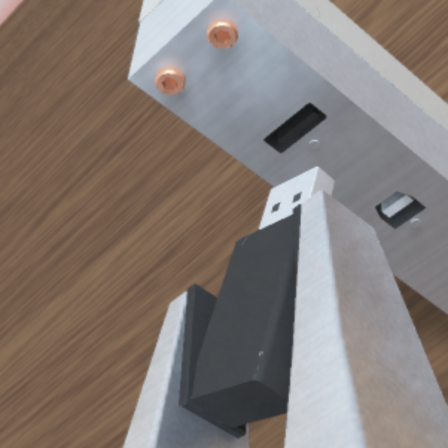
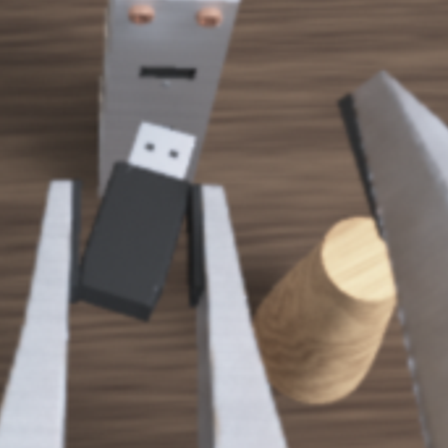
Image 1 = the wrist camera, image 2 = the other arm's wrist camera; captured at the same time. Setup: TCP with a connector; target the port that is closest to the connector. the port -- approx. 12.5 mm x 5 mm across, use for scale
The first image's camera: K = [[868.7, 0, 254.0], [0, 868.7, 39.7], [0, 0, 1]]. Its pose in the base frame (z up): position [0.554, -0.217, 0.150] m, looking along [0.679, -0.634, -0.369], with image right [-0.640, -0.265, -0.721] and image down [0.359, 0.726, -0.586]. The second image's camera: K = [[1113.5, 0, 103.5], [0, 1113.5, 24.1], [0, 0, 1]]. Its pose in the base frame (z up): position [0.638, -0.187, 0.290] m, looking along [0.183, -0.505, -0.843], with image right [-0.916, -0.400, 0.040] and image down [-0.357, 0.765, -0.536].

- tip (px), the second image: (167, 134)
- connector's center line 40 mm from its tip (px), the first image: (243, 400)
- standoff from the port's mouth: 15 mm
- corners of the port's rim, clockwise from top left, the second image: (140, 66), (196, 68), (194, 79), (139, 77)
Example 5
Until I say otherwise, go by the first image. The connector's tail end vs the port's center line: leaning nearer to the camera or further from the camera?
further
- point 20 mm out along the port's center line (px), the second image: (168, 153)
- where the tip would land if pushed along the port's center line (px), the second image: (167, 75)
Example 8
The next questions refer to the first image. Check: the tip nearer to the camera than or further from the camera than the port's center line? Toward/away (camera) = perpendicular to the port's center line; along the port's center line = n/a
further
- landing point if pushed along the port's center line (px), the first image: (299, 131)
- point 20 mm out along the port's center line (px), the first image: (299, 202)
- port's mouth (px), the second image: (167, 72)
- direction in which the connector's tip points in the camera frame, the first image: [0.25, -0.64, 0.73]
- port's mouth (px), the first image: (295, 128)
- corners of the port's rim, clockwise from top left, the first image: (262, 139), (309, 101), (328, 116), (281, 154)
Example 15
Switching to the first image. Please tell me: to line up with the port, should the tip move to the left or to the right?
left
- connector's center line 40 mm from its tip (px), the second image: (114, 300)
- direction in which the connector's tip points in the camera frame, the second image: [0.30, -0.76, 0.58]
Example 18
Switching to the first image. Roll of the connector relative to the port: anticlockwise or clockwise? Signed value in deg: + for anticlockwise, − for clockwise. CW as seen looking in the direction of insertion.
0
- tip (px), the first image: (302, 184)
